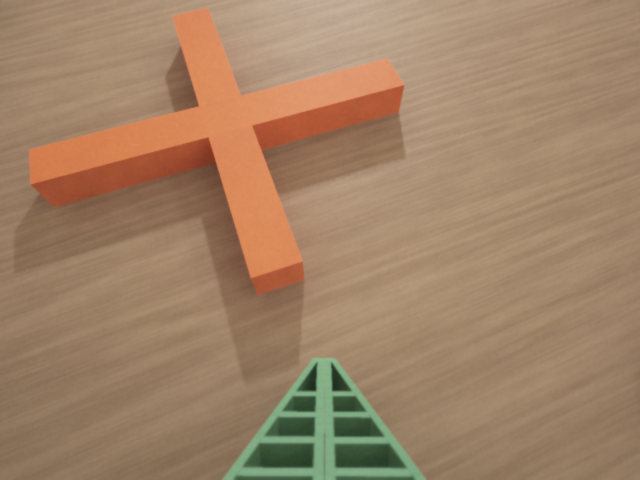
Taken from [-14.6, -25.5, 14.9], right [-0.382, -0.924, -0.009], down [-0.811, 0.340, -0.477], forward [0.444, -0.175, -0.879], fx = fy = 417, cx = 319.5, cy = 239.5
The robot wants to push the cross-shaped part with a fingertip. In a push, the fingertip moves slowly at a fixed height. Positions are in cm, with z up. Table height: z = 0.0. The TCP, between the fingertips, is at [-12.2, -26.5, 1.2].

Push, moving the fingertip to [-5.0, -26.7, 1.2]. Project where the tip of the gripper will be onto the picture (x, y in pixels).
[259, 198]

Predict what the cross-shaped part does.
It slides along with almost no turn.
